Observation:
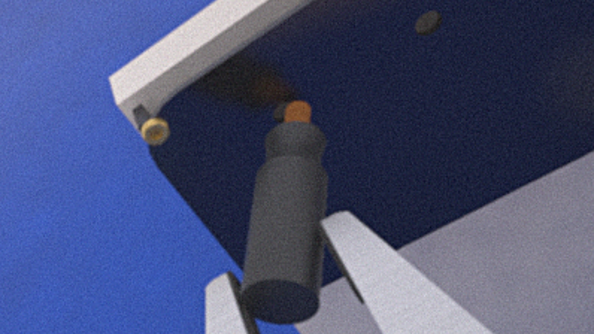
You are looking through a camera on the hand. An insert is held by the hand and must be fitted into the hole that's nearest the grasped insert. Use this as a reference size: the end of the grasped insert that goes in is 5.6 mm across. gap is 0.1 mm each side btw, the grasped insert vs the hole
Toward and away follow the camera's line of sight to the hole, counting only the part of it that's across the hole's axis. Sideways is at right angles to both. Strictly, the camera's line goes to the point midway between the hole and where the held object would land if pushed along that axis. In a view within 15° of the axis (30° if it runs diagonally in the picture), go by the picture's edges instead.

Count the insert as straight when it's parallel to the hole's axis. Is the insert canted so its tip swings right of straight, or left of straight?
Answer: Right

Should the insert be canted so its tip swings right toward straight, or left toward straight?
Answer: Left

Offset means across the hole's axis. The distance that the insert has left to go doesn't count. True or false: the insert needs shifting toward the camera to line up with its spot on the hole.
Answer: False

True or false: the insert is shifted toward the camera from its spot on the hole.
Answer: True

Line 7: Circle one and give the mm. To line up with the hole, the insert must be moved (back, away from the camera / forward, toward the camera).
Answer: Back, away from the camera, 0.8 mm

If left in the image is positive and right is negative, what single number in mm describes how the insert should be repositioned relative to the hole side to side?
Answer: +2.8 mm

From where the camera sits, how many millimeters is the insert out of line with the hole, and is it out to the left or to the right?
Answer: 2.8 mm, to the right

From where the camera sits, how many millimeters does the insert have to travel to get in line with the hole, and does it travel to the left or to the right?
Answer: 2.8 mm, to the left
